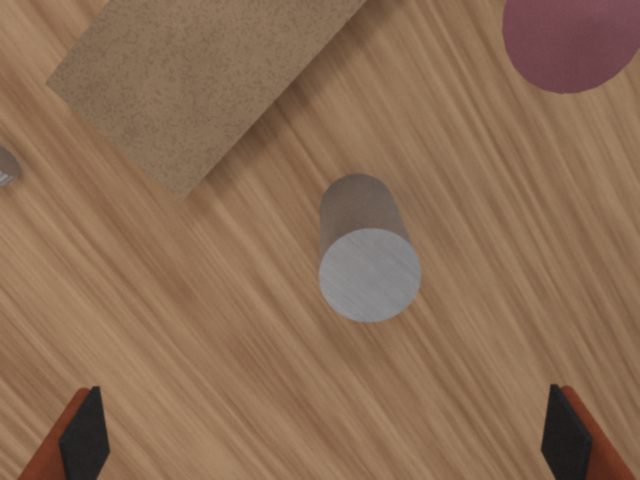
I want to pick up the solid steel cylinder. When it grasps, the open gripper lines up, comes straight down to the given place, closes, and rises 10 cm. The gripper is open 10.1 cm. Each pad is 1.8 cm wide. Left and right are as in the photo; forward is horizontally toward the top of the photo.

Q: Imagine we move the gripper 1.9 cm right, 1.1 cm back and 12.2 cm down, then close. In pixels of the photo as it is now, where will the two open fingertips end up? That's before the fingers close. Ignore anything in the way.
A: (250, 263) and (483, 262)

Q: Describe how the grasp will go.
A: It's held firmly, and lifts cleanly.

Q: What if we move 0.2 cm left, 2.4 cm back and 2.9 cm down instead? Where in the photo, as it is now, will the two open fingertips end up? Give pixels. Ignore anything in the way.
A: (145, 426) and (492, 425)

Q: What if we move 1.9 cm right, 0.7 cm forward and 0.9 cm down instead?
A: (192, 372) and (611, 370)
